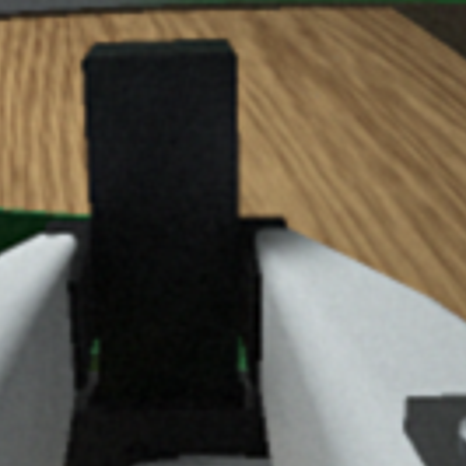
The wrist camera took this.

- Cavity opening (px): (169, 388)
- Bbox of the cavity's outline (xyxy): [79, 372, 257, 406]
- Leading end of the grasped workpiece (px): (169, 370)

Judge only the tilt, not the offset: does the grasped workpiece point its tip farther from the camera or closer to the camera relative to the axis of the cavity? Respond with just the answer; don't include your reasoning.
Farther
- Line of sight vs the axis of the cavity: 79°
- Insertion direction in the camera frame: [0.02, 1.00, 0.10]
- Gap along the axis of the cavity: 4.1 mm

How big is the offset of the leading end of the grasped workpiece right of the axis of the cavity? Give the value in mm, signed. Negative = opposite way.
0.1

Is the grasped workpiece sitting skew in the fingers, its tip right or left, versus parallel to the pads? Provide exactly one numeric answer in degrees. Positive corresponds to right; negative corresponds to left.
0
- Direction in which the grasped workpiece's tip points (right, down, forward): [0.04, 0.94, 0.34]

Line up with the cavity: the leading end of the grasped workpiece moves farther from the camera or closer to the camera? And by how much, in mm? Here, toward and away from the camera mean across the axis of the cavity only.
Hard to tell from this view: probably between 6.0 mm closer and 7.0 mm farther. A closer look or another angle would help.
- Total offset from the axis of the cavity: 4.5 mm
